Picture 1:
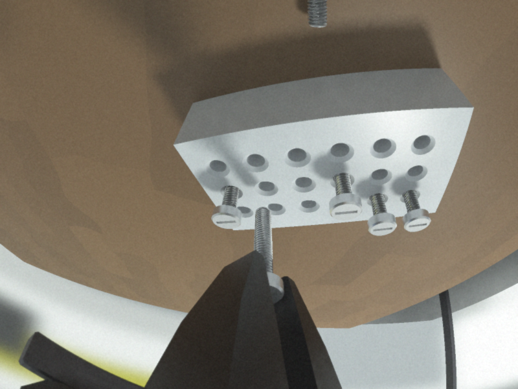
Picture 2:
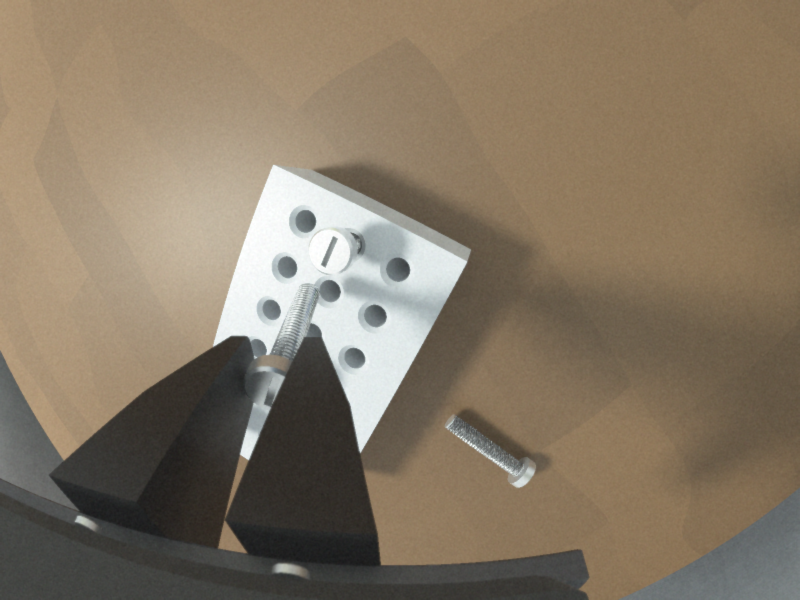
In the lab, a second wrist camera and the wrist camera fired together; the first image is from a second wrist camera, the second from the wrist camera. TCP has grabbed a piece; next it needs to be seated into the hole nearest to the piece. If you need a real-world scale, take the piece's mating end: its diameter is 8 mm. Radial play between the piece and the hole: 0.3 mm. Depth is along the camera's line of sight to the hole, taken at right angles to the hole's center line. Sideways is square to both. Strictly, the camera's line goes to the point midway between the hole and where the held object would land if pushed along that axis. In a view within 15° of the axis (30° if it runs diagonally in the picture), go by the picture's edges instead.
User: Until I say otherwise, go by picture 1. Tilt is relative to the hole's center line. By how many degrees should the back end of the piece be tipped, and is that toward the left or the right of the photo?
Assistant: 3°, toward the left.
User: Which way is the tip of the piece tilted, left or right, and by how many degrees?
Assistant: Left, 3 degrees
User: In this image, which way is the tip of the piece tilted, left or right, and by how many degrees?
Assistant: Left, 3 degrees
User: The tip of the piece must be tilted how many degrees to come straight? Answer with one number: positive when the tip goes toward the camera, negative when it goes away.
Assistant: +20°
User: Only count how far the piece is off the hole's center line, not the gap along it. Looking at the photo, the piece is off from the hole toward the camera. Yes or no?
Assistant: No
